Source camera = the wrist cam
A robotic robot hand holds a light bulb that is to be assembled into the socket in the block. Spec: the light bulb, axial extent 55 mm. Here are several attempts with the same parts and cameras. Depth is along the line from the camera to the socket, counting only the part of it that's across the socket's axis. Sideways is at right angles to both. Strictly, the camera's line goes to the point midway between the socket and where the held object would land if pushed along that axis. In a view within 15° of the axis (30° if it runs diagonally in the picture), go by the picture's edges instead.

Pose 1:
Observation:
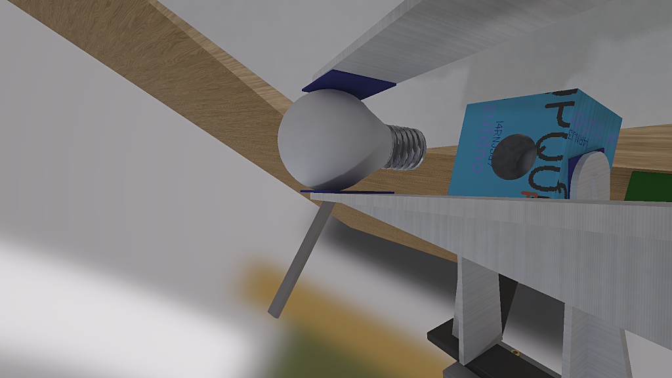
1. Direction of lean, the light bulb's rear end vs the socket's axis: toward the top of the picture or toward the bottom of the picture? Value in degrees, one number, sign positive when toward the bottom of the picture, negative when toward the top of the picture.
9.0
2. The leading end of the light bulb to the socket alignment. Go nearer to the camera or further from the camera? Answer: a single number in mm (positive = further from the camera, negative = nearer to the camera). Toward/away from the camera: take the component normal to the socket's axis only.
-20.8

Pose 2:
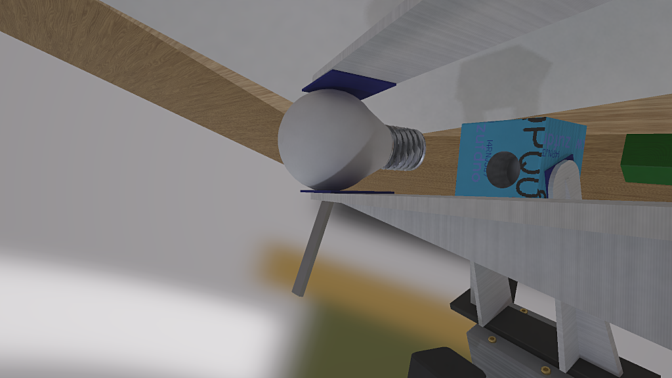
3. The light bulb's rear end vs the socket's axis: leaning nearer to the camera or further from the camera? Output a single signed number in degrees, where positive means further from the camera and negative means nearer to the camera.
-0.3
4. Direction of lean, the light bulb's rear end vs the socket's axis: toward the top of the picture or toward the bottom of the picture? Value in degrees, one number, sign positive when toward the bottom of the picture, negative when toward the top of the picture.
-0.3
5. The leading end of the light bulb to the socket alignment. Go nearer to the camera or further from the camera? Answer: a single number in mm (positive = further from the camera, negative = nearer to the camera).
0.4
